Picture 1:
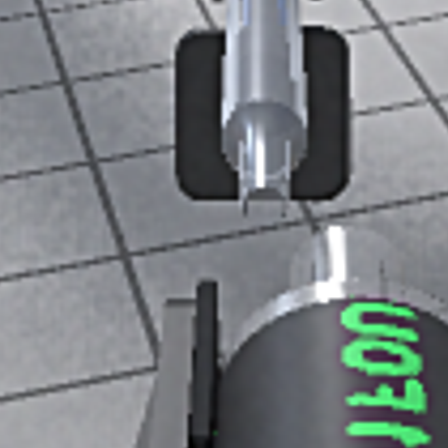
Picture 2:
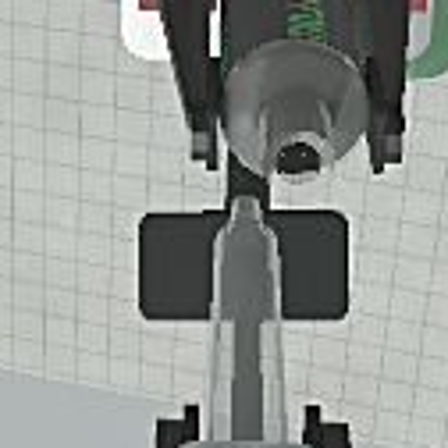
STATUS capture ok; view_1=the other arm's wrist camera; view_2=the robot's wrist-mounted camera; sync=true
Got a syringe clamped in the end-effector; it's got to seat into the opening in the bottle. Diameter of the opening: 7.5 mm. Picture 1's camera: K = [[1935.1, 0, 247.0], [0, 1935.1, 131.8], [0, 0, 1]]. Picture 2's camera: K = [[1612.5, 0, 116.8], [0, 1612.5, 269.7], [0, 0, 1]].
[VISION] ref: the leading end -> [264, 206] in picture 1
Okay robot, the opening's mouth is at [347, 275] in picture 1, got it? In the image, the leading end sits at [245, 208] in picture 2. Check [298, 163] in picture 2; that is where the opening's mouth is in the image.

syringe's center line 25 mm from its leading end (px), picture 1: [264, 113]
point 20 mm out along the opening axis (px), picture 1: [341, 171]
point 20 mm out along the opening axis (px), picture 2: [303, 223]
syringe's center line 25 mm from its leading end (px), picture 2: [246, 266]
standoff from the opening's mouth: 2.7 mm
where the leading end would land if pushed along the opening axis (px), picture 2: [245, 200]
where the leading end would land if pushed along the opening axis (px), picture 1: [264, 221]

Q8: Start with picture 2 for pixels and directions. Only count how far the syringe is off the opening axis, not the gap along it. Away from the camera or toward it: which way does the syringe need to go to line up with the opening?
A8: toward

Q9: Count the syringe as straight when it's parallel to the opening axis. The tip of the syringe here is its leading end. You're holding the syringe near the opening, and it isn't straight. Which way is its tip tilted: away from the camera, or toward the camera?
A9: away

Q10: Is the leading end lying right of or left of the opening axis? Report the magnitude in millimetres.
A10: left, 8.7 mm

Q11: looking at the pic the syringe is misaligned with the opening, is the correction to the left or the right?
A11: to the right

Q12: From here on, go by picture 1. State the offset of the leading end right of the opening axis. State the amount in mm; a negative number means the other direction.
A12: -8.2
